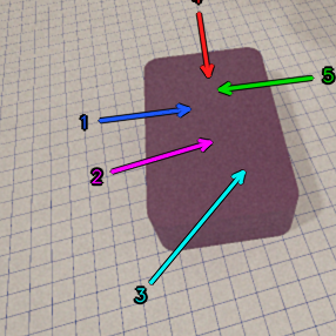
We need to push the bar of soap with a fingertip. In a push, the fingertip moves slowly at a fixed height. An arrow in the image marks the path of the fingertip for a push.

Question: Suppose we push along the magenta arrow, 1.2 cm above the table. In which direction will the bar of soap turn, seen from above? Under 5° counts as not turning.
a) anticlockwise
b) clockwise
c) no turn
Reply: c
